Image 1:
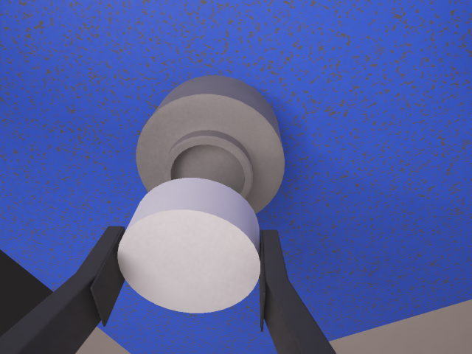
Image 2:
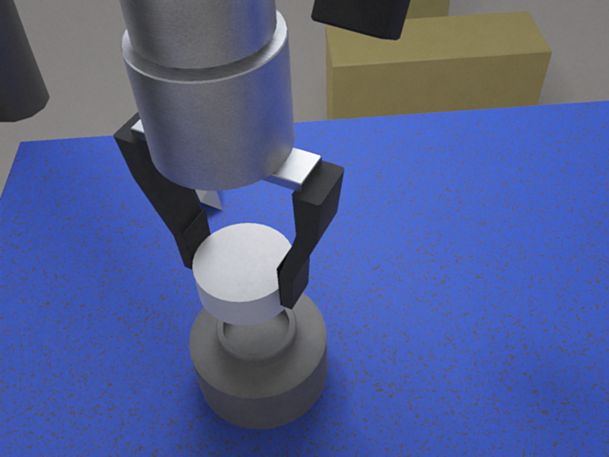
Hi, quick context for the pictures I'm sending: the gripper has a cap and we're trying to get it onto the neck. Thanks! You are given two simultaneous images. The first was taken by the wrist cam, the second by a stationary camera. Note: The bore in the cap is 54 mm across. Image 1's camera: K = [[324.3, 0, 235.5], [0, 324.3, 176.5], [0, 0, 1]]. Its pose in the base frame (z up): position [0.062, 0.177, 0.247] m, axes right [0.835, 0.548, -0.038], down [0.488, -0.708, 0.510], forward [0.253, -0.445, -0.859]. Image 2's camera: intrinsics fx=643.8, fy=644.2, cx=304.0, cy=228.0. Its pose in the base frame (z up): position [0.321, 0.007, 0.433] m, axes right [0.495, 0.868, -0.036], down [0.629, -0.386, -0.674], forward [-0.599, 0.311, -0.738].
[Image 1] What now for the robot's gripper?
Shift the cap 1.9 mm towards the camera. Then push it straight on.
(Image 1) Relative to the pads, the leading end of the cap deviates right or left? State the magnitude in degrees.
0°
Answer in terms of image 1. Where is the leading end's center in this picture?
(196, 230)
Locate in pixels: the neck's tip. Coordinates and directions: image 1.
(207, 178)
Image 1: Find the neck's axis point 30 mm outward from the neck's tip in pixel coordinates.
(200, 209)
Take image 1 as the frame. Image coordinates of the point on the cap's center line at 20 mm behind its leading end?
(190, 262)
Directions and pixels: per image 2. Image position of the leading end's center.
(247, 284)
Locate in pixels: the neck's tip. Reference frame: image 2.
(256, 324)
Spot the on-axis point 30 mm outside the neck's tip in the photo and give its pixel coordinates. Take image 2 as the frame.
(251, 296)
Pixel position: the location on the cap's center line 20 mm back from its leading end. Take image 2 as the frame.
(243, 263)
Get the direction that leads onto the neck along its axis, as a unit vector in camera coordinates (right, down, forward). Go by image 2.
[0.04, 0.67, 0.74]
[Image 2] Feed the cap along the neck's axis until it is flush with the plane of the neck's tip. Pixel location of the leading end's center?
(254, 326)
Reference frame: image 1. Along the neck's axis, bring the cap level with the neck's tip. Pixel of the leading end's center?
(207, 181)
